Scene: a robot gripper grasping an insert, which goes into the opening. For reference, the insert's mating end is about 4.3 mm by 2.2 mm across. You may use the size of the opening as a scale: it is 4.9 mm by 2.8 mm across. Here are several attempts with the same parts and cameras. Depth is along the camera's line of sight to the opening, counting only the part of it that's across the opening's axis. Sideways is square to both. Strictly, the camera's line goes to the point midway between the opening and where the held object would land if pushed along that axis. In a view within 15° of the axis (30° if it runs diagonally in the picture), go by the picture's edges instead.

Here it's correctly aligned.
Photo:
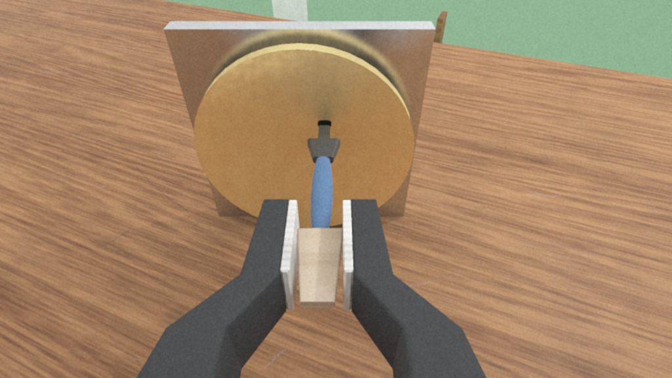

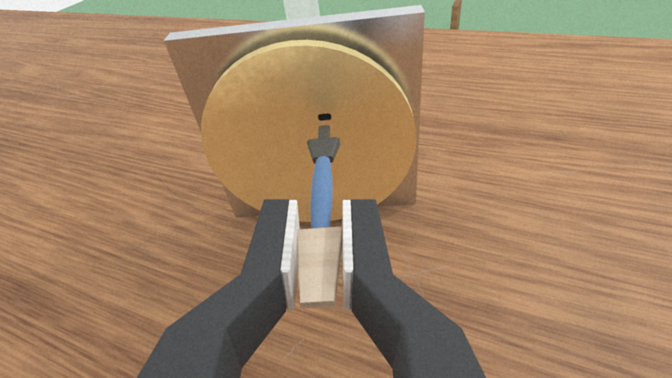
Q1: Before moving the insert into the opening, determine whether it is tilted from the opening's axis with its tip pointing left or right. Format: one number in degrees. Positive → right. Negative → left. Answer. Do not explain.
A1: 0
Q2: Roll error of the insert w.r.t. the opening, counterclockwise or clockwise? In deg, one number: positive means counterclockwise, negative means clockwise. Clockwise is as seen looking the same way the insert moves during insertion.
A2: 0
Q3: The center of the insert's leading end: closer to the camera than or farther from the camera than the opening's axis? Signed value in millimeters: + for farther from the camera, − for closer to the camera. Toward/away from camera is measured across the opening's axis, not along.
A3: 0.3
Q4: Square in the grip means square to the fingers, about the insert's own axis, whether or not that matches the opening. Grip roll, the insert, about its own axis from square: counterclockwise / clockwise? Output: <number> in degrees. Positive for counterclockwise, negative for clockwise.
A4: 6
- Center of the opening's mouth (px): [324, 117]
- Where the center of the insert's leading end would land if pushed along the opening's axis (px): [324, 117]
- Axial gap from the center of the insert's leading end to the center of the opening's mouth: 6.8 mm

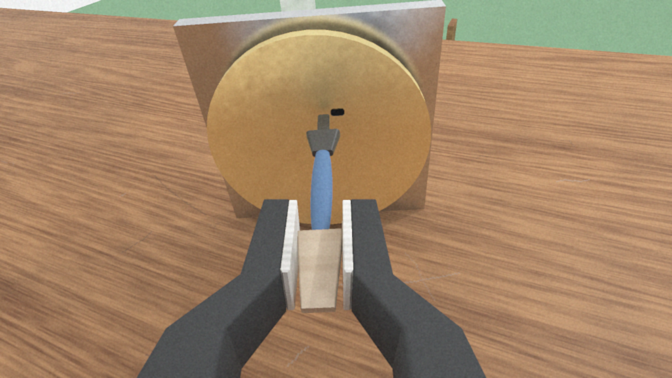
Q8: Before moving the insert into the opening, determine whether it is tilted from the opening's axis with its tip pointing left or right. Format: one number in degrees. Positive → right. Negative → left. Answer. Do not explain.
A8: -1
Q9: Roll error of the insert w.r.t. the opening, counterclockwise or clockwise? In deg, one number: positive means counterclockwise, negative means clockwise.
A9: 1
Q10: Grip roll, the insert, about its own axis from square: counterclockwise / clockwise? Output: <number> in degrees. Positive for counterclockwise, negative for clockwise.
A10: 5
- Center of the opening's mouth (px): [337, 112]
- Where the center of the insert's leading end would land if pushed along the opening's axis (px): [323, 112]
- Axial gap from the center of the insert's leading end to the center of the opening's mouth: 3.2 mm

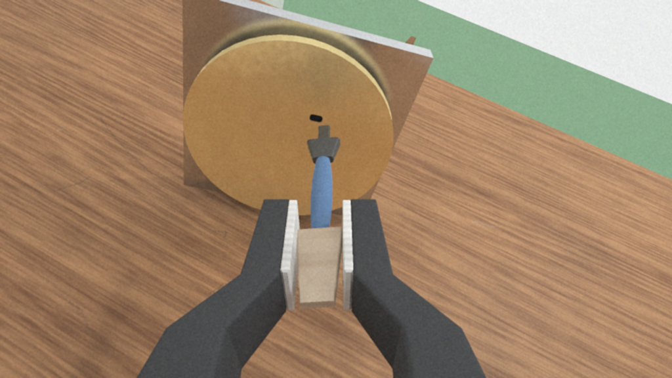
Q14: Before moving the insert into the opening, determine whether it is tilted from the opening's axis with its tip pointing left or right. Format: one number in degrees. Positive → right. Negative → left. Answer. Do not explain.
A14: -1
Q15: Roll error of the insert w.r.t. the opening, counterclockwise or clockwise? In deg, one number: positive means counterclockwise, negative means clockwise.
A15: 21
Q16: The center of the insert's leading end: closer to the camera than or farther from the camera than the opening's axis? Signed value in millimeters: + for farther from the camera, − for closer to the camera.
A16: -3.4
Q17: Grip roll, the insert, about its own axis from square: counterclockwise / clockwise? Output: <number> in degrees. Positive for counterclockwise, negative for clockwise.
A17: 6
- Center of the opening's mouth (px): [316, 118]
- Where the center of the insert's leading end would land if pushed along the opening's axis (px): [325, 111]
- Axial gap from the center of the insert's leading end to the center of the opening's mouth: 11.2 mm

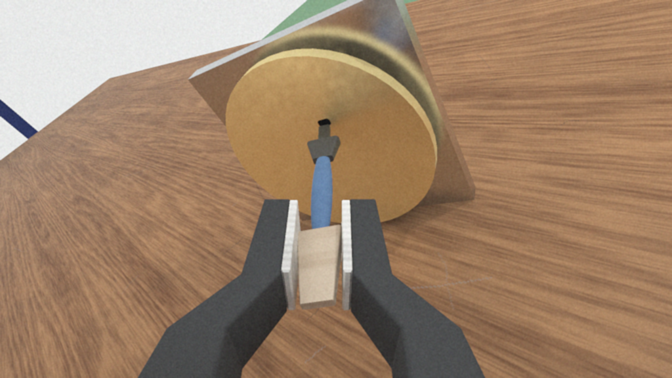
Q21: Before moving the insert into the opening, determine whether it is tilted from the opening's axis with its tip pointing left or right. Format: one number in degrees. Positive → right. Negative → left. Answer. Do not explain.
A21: -13
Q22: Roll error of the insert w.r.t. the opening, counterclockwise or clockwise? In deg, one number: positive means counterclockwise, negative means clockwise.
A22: -14
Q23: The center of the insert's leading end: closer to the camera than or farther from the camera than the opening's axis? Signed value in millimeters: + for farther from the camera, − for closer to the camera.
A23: 0.7
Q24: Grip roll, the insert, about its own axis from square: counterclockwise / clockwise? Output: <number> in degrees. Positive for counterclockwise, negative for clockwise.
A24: 14
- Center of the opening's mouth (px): [324, 122]
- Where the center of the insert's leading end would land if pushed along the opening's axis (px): [325, 125]
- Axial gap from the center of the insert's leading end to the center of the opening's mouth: 1.6 mm

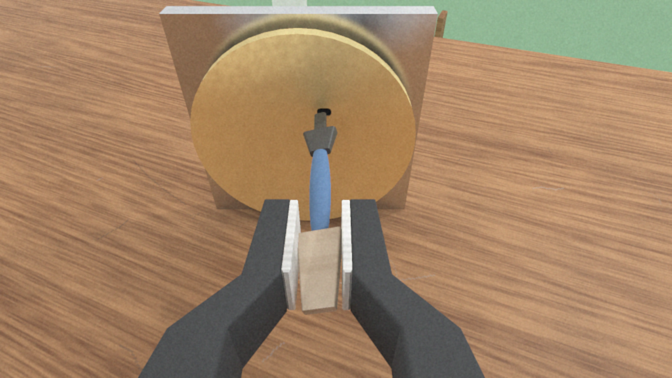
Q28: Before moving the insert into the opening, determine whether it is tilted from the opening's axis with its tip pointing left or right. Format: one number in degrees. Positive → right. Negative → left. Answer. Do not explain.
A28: -2
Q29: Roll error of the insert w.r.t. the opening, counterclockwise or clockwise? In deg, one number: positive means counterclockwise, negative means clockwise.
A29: 14
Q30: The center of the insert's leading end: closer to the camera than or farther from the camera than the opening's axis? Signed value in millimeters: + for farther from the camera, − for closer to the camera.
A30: -0.4
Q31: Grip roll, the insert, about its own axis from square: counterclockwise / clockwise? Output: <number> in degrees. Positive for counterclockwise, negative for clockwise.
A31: 14
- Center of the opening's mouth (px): [324, 112]
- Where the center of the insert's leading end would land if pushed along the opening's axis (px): [320, 110]
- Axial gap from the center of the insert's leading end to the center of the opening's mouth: 3.0 mm

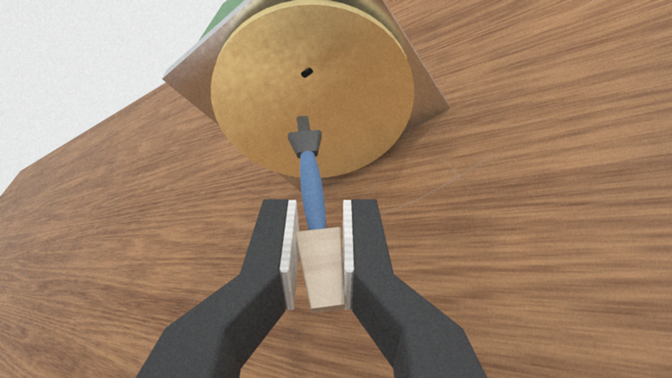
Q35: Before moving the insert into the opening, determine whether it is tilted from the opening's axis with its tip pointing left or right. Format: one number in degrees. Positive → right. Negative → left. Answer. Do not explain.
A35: -5
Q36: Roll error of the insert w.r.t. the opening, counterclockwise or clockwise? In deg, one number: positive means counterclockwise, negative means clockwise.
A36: -36
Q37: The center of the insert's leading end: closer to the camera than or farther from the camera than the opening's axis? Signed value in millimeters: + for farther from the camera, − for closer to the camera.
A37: 3.0
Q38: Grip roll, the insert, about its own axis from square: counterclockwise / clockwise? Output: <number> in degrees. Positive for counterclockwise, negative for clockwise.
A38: 0
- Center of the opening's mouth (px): [306, 72]
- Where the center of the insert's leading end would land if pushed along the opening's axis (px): [302, 79]
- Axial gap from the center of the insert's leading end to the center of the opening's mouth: 26.5 mm

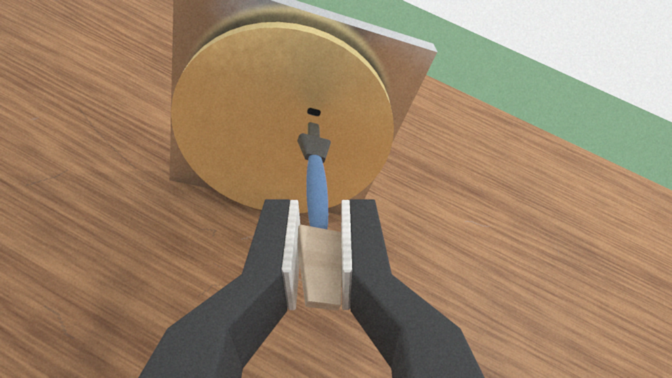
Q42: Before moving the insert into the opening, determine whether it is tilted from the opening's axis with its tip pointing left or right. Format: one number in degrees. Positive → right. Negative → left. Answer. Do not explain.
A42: -4
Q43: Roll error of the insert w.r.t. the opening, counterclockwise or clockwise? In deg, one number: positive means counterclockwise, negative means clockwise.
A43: -3
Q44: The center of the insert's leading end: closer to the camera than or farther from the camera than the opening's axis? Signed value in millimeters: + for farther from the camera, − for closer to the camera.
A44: 1.4
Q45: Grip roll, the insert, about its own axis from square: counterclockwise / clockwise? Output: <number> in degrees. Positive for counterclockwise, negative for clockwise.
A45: -20
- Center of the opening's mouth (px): [313, 112]
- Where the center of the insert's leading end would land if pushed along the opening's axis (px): [313, 115]
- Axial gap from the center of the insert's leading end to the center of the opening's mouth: 6.8 mm
